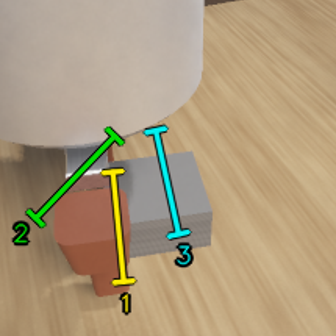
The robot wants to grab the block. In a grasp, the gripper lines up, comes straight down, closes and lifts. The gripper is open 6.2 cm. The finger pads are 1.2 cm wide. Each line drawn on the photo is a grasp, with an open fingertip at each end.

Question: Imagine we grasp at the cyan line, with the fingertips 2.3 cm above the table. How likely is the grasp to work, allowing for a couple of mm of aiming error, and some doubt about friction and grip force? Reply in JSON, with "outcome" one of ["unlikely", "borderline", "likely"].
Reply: {"outcome": "unlikely"}
